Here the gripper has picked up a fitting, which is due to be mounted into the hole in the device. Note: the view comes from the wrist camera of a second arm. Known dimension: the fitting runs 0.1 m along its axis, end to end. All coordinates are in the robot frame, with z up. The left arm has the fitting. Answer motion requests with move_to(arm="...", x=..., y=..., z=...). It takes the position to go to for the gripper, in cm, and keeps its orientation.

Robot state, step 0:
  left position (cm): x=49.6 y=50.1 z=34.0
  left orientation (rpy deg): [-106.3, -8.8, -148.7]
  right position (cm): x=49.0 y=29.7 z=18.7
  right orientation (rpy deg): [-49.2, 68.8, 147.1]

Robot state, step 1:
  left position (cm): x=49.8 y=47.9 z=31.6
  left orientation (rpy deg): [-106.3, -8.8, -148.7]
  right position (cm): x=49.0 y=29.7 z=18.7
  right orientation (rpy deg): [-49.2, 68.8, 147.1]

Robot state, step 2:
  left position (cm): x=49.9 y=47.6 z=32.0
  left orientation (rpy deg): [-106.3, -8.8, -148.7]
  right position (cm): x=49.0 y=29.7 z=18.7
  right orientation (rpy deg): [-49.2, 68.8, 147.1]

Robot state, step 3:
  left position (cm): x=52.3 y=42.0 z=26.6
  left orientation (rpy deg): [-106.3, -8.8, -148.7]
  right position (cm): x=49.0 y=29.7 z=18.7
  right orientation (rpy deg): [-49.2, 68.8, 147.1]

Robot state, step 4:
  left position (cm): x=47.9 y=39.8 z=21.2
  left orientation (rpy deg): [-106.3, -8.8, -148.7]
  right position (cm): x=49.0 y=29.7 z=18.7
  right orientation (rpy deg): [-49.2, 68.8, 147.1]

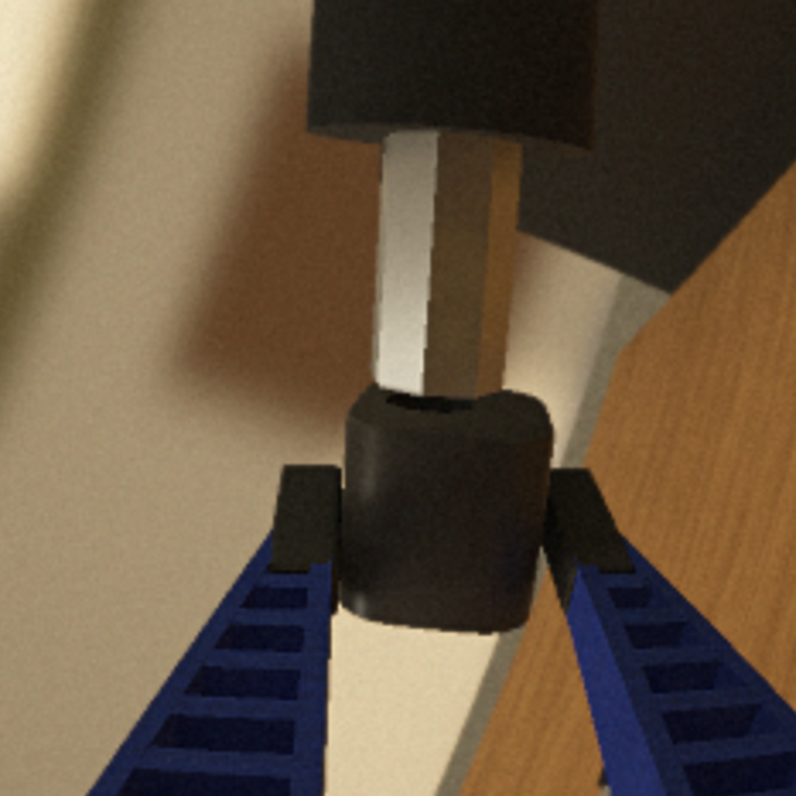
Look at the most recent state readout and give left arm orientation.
[-106.3, -8.8, -148.7]
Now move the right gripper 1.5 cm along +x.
move_to(arm="right", x=50.5, y=29.7, z=18.7)
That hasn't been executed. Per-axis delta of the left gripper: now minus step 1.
x=-1.9 y=-8.1 z=-10.4
